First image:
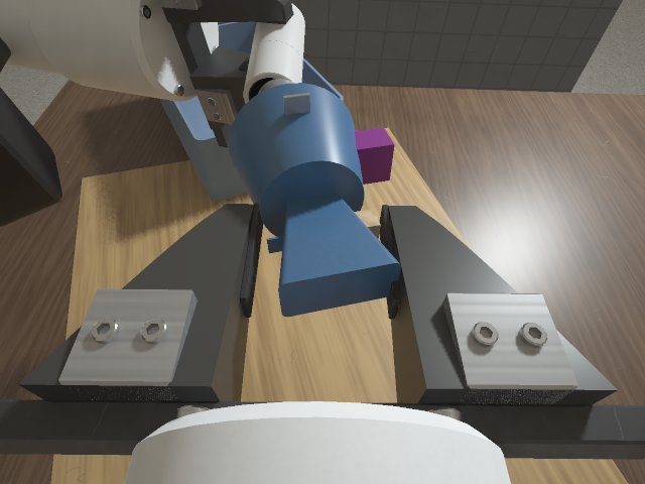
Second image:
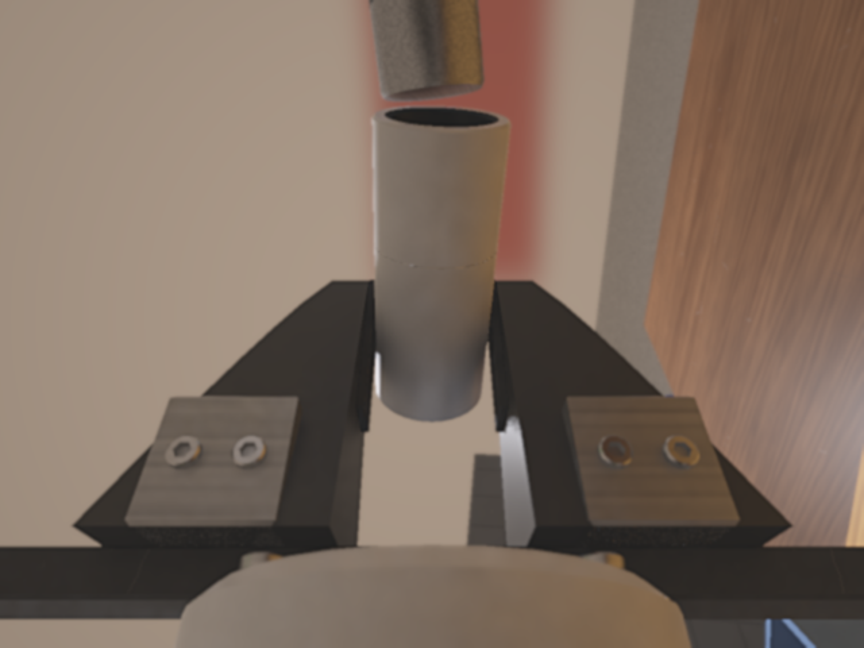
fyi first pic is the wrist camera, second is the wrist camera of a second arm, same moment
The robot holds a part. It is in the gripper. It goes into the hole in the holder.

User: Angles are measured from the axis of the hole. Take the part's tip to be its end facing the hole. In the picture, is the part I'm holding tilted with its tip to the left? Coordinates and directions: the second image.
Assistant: No
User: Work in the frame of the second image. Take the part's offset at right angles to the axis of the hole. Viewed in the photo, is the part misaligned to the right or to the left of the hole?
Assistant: Left
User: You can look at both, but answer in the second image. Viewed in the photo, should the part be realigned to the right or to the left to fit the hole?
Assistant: Right
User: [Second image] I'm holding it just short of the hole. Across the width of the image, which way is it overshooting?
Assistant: To the left.
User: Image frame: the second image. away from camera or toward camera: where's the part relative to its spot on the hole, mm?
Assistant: away from camera, 2.9 mm
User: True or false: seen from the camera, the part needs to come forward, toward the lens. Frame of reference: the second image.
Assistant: True
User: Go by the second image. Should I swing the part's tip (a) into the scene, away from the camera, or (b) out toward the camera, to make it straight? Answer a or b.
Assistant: a
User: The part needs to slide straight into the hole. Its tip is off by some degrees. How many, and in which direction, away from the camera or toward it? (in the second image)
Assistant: 14 degrees, toward the camera.
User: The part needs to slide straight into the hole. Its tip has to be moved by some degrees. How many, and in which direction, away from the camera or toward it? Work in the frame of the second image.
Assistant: 14 degrees, away from the camera.
